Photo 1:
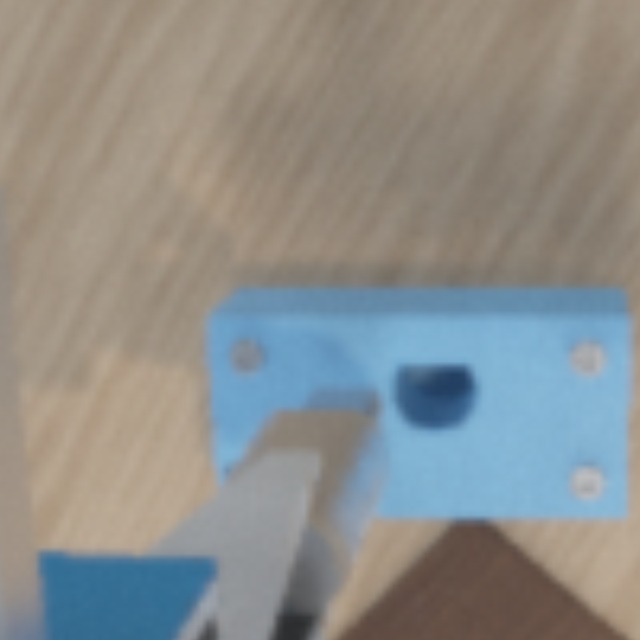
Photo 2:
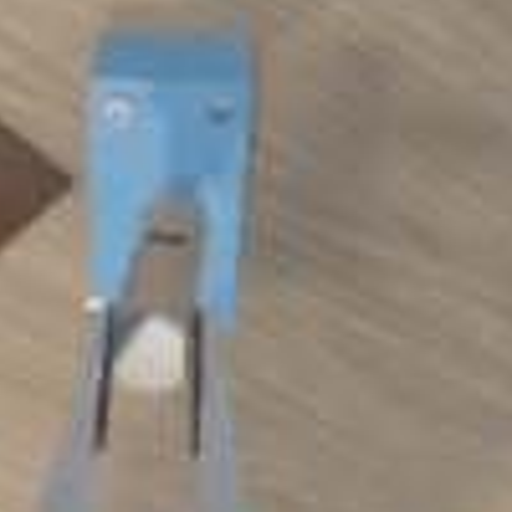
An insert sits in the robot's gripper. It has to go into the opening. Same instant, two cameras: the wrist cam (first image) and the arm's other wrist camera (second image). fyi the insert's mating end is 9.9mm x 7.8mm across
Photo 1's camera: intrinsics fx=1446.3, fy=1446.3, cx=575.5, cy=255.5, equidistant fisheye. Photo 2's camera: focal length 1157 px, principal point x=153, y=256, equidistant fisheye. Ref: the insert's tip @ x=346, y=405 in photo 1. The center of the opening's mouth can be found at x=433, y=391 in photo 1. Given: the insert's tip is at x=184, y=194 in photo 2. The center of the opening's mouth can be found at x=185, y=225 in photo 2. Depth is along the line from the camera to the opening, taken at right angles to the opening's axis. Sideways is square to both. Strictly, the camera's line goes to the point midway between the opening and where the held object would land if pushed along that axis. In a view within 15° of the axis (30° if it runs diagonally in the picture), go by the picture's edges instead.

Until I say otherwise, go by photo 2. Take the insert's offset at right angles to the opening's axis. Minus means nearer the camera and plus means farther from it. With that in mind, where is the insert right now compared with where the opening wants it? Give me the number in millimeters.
-10.9 mm

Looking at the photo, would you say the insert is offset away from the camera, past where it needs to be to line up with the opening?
No

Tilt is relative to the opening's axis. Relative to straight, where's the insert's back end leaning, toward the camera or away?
It's leaning toward the camera.

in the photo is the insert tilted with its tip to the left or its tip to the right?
right

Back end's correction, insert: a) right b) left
a

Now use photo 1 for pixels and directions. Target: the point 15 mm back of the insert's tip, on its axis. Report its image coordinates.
x=323, y=451

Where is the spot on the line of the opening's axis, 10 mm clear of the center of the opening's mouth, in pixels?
x=426, y=411

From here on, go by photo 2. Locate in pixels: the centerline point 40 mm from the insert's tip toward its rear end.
x=153, y=329

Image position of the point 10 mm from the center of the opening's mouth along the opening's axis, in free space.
x=184, y=256

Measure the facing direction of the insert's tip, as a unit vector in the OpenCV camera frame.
[0.14, -0.56, 0.82]

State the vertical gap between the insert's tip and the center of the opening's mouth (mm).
6.0 mm

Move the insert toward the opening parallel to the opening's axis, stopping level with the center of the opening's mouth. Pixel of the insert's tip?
x=185, y=177

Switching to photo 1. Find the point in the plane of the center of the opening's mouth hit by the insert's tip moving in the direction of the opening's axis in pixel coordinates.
x=353, y=393
